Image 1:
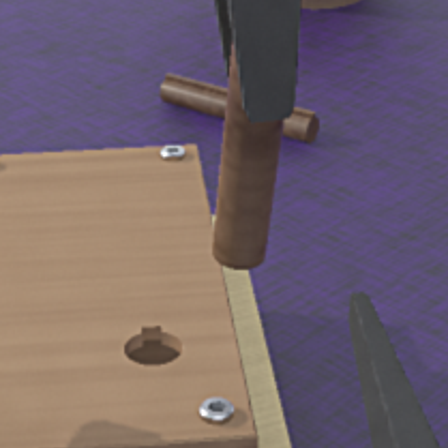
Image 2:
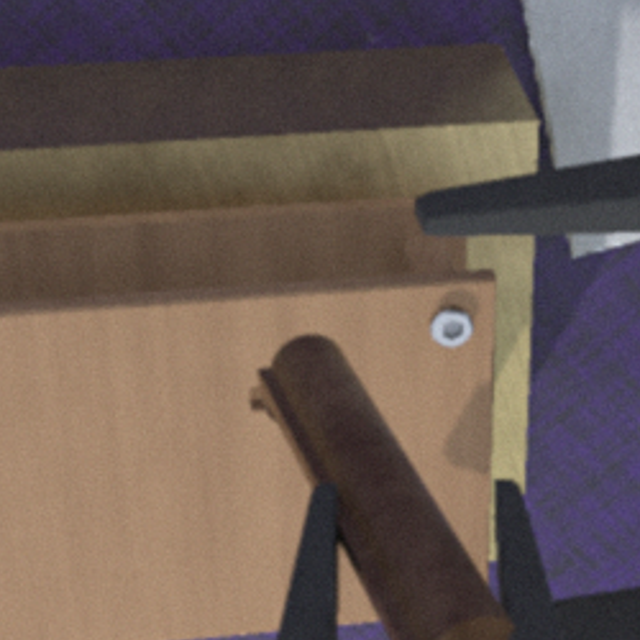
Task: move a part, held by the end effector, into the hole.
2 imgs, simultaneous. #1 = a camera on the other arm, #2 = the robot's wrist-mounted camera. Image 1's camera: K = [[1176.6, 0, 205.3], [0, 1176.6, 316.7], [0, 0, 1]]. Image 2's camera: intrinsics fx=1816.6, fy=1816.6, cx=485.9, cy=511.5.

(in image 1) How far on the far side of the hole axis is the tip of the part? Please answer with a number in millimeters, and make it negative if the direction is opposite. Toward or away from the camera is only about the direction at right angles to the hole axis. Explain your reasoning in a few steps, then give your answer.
Image 1: leading end at (238, 252), hole at (153, 348)
Image 2: leading end at (307, 369), hole at (301, 395)
Let g be the gap along the axis, d the offset away from image 1's camera, and s the offset to the right in image 1
s ≈ 13.8 mm
In image 1 it looks 14.2 mm out along the axis: 0.81 g + 0.58 d - 0.03 s = 14.2
In image 2 it looks 1.2 mm across the axis (right is positive): -0.98 d + 0.19 s = 1.2
Solving: g = 17.0 mm, d = 1.5 mm
Answer: 1.5

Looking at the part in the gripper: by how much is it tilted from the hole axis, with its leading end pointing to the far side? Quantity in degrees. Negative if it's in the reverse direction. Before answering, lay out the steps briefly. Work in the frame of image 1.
Leading end at (238, 252)
20 mm back along its center line: (251, 145)
If it were straight, that would be at (239, 134)
The difference has a component of 9.4 px to the near side
At about 3.07 px/mm, that's 9.4 / 3.07 = 3.1 mm
Its tail end leans asin(3.1 / 20) = 9° that way, so its leading end points to the far side
Answer: 9

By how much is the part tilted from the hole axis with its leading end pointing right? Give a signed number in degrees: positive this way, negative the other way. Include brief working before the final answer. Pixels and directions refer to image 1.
Leading end at (238, 252)
20 mm back along its center line: (251, 145)
If it were straight, that would be at (239, 134)
The difference has a component of 10.8 px right
At about 6.94 px/mm, that's 10.8 / 6.94 = 1.6 mm
Its tail end leans asin(1.6 / 20) = 5° that way, so its leading end points left
Answer: -5

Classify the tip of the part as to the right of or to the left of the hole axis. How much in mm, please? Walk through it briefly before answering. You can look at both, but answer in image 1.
Leading end at (238, 252), hole at (153, 348)
Gap along the axis ≈ 16.8 mm
Pushed straight in, it lands at (238, 341)
Its miss has a component of 84.8 px right
Scale that way ≈ 6.17 px/mm
Offset = 84.8 / 6.17 = 13.7 mm
Answer: Right, 13.7 mm

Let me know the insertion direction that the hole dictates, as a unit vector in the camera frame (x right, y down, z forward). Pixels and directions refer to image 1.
[0.01, 0.83, 0.56]

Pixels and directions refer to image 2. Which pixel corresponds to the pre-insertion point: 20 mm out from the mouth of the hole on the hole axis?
(318, 490)

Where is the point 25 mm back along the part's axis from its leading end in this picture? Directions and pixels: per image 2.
(373, 482)

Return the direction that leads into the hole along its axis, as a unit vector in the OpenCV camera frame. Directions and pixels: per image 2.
[-0.18, -0.58, 0.80]

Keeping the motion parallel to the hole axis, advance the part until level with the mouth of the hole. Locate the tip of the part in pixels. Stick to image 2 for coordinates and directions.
(293, 293)
